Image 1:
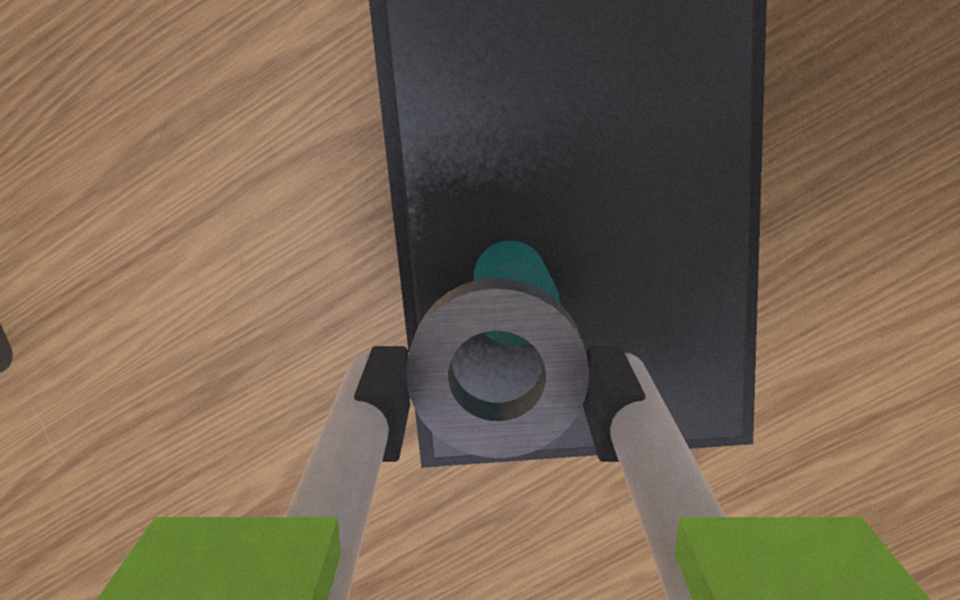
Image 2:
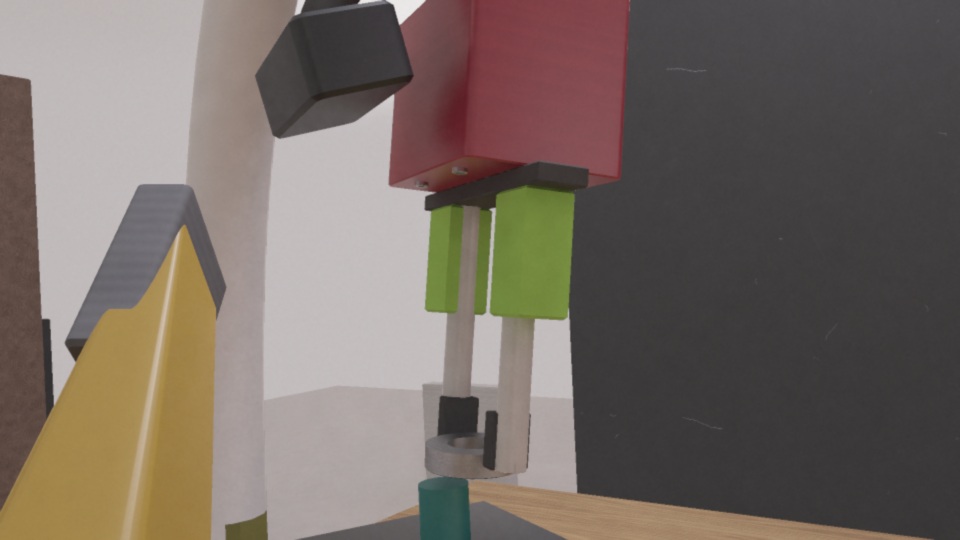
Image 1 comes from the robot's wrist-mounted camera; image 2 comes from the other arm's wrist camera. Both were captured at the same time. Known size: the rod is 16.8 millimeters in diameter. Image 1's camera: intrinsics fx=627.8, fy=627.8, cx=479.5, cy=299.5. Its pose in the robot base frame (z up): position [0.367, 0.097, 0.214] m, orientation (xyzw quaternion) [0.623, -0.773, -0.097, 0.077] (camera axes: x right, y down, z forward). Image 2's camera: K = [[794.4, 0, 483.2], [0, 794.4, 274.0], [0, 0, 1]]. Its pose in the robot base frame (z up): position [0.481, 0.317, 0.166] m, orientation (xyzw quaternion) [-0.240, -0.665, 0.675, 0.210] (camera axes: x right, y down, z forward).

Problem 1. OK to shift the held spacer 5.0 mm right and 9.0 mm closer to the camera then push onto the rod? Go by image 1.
No. Tilt the held spacer's back end 2° right, pivoting on its leading end. Then make that move, and guide it straight on.
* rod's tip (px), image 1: (516, 304)
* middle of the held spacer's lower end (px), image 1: (497, 360)
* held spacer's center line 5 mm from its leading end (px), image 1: (497, 370)
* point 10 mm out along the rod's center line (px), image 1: (519, 319)
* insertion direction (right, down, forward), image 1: [0.00, -0.25, 0.97]
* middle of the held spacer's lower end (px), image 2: (473, 466)
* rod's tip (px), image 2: (443, 483)
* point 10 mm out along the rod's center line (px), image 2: (441, 453)
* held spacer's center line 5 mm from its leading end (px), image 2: (473, 451)
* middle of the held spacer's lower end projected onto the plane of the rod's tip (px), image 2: (474, 481)
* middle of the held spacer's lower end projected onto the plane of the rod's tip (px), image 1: (496, 351)
